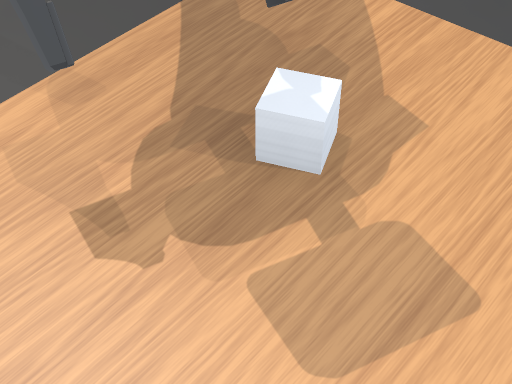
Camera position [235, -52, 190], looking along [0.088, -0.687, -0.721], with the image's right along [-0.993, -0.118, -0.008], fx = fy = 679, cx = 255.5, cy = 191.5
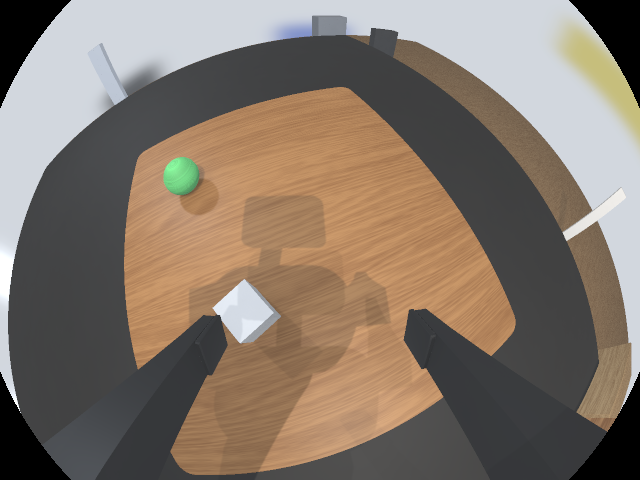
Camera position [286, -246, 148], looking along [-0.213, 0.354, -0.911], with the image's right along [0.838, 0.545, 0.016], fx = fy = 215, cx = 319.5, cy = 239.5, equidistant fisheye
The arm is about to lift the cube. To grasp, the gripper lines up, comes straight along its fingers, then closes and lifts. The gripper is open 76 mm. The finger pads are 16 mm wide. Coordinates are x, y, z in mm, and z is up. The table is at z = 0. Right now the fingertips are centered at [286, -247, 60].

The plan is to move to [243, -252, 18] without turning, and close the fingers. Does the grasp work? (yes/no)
yes
